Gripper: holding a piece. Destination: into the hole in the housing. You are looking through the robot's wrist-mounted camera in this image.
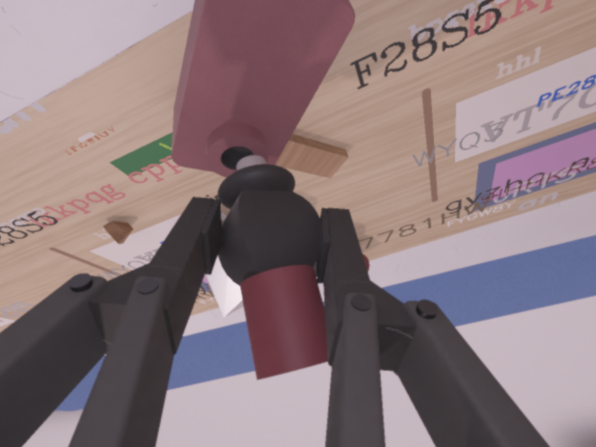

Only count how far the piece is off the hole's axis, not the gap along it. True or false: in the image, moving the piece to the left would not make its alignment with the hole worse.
True
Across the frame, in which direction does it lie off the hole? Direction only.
right
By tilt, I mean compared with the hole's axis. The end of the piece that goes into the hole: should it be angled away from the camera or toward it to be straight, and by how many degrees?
Away from the camera, 9°
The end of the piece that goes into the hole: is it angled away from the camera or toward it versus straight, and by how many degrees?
Toward the camera, 9°
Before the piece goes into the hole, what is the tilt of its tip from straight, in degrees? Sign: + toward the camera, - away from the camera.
+9°
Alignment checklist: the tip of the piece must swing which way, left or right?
right
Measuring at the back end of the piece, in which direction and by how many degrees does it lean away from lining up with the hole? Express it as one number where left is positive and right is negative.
-5°
